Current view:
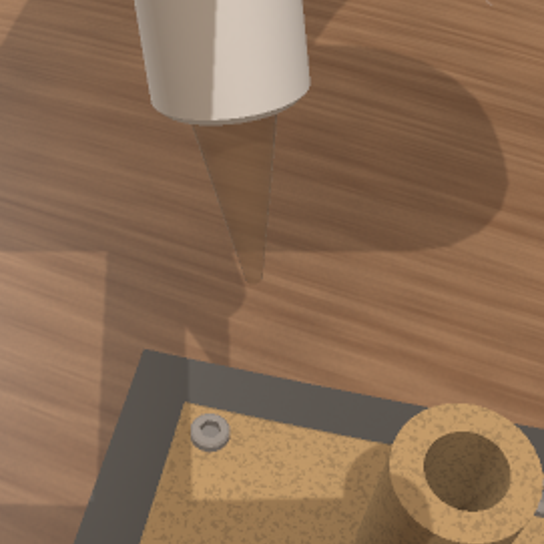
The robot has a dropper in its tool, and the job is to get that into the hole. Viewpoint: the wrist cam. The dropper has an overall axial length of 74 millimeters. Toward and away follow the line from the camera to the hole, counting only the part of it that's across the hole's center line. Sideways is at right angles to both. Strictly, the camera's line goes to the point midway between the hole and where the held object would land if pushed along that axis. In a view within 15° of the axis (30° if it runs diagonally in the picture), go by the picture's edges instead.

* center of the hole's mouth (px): (467, 470)
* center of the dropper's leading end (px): (253, 279)
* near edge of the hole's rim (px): (459, 509)
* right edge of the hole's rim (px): (510, 482)
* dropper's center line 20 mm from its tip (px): (235, 132)
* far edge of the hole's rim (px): (474, 433)
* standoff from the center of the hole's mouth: 8.8 mm
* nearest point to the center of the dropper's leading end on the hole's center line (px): (488, 433)
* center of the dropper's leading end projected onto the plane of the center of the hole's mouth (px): (249, 323)
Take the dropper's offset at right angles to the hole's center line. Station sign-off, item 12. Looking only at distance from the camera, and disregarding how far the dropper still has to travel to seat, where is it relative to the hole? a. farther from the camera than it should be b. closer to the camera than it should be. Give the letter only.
a
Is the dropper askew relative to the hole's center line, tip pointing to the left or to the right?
right
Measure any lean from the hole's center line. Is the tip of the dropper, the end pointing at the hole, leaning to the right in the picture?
Yes
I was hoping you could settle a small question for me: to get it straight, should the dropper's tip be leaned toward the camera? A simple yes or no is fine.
No
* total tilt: 19 deg
